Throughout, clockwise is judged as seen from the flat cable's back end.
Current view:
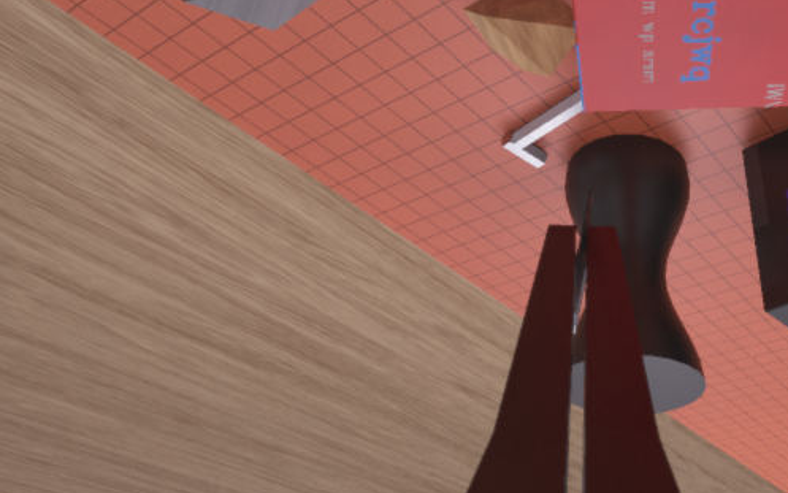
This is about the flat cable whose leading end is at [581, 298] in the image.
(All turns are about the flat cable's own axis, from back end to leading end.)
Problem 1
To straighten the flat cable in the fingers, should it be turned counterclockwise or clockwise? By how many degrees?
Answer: counterclockwise, 9 degrees
